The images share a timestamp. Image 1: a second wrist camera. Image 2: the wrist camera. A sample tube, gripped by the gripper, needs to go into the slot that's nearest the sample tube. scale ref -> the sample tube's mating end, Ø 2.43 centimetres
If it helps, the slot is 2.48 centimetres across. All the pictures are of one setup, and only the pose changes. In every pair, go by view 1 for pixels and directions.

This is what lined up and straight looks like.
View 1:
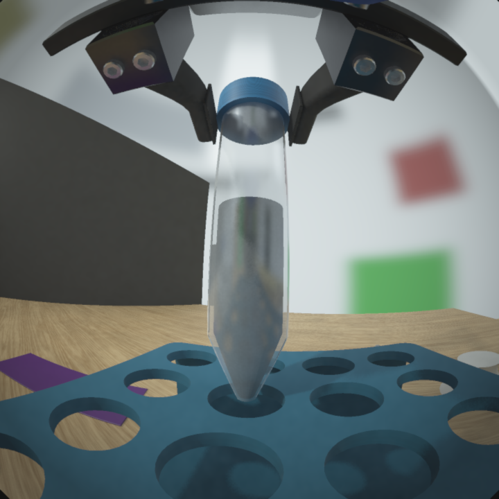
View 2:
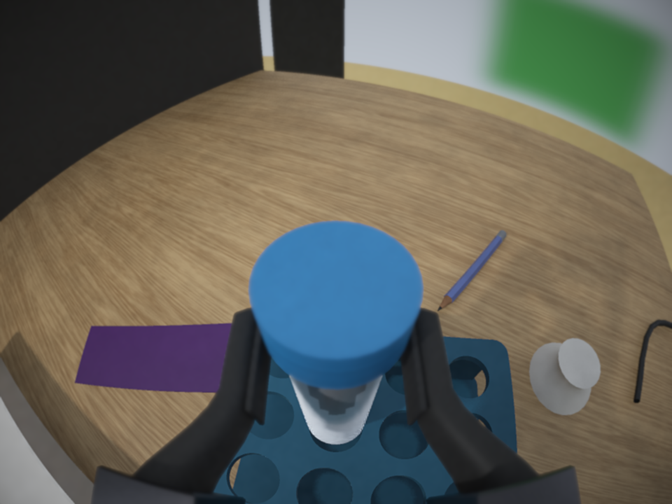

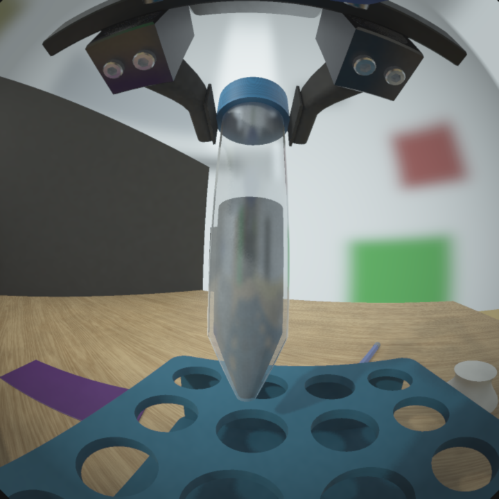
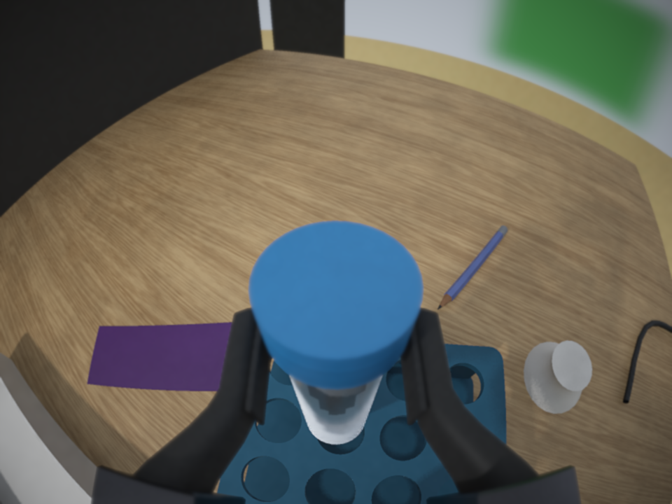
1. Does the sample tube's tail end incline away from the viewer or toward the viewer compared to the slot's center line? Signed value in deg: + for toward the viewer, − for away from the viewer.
-5
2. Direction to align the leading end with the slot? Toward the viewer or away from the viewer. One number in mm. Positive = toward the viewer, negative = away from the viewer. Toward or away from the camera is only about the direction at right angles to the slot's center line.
0
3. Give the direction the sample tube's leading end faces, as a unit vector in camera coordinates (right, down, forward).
[-0.02, 0.98, -0.18]
